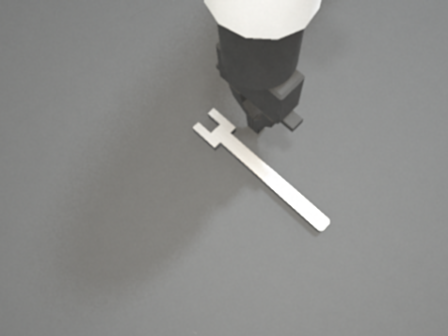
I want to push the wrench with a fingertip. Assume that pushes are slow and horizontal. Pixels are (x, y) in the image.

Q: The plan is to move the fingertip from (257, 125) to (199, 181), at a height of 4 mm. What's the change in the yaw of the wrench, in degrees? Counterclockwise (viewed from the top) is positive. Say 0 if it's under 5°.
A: 39
